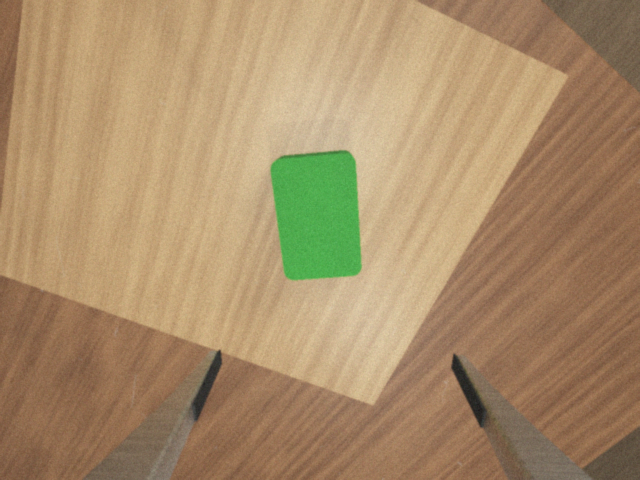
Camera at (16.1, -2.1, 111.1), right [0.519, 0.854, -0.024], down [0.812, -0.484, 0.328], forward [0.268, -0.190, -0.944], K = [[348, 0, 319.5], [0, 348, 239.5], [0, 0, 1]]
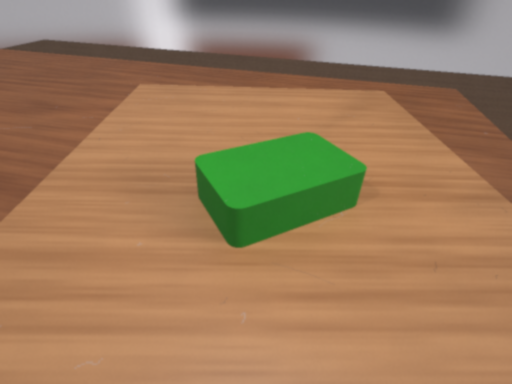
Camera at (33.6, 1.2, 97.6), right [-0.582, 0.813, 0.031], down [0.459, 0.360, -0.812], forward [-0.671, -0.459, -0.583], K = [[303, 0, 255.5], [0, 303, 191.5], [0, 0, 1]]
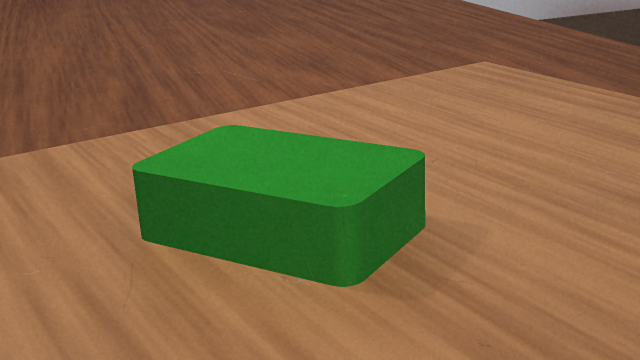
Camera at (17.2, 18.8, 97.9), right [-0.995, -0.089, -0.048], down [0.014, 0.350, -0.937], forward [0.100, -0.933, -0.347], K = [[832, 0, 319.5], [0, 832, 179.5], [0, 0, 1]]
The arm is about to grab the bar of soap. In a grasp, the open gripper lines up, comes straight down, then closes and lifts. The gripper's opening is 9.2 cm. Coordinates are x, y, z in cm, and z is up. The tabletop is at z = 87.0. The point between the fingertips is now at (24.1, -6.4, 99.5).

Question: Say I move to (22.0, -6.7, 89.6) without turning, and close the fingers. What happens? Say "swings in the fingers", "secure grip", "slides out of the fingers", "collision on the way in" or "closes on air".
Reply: closes on air

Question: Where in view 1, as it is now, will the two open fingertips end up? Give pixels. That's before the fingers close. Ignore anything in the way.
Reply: (243, 238) and (384, 239)

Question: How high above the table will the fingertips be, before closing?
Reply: 2.6 cm

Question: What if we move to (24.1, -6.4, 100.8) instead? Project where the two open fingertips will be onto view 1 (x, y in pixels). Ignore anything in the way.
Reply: (211, 379) and (463, 384)
